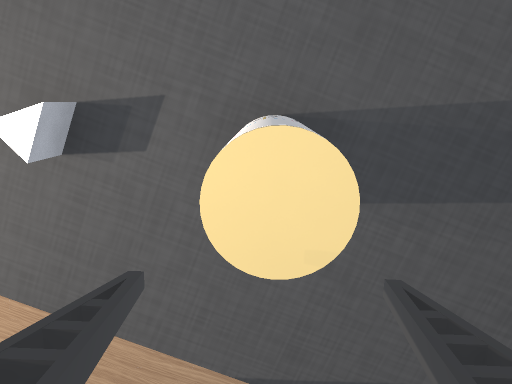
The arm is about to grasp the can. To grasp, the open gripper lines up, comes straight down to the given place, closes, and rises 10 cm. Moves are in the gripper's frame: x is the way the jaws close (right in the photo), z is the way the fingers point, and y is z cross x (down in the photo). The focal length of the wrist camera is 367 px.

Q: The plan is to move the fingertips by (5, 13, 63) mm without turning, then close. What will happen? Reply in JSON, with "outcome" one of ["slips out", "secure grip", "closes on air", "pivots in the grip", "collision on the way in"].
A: {"outcome": "slips out"}

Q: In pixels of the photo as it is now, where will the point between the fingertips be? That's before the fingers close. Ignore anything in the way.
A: (273, 246)
